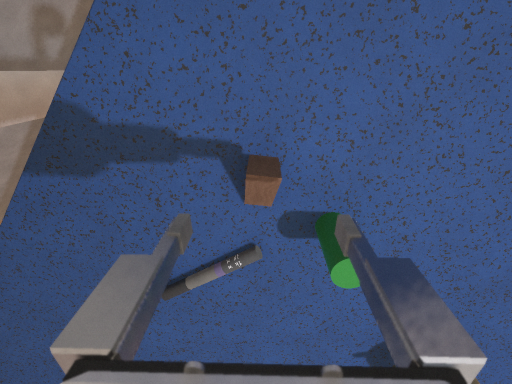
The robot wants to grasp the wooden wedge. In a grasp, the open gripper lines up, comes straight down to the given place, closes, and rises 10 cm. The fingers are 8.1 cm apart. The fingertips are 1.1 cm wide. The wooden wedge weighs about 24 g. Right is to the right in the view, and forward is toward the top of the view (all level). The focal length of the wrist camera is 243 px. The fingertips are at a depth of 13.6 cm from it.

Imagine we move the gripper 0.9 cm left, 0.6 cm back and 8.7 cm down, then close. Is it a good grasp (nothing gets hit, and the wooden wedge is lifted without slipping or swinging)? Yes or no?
Yes

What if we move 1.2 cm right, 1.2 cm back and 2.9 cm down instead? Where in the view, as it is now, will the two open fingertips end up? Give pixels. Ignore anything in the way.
[222, 214] and [340, 215]

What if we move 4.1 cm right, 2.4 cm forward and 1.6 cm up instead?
[264, 201] and [444, 202]

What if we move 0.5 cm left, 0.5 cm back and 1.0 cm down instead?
[188, 220] and [322, 221]

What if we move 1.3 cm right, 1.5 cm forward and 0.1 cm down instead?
[212, 198] and [364, 199]
